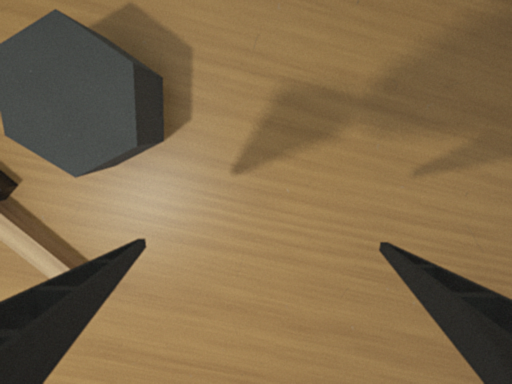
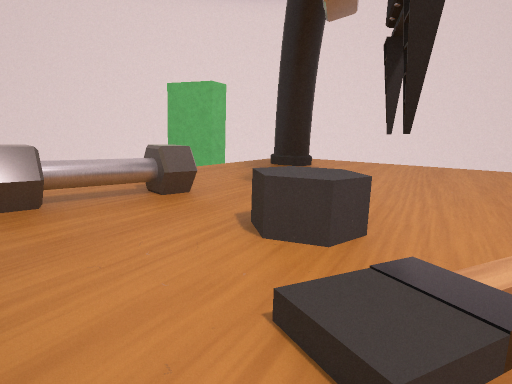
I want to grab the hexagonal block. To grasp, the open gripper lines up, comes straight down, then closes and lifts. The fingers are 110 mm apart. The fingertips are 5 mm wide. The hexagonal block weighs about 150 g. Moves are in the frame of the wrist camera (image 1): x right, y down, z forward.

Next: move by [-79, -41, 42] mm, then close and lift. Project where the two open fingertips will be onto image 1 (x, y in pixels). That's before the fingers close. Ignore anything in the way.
[53, 165] and [223, 167]

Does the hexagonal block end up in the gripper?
No.

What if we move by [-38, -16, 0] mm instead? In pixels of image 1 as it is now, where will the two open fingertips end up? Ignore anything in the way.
[65, 209] and [298, 212]

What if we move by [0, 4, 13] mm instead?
[156, 246] and [367, 249]
